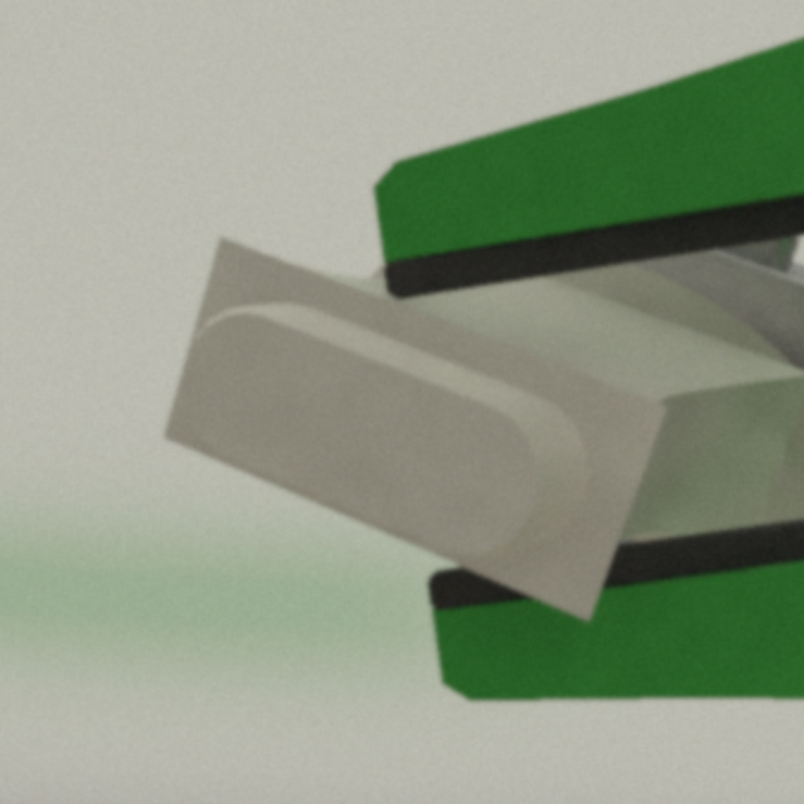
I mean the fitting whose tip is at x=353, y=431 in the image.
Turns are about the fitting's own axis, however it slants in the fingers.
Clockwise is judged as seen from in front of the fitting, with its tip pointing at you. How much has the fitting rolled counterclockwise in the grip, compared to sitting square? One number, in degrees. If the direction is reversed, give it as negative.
-28
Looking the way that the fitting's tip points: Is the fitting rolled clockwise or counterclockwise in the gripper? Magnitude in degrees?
Counterclockwise, 28°
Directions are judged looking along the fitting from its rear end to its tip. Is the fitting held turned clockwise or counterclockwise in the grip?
Counterclockwise
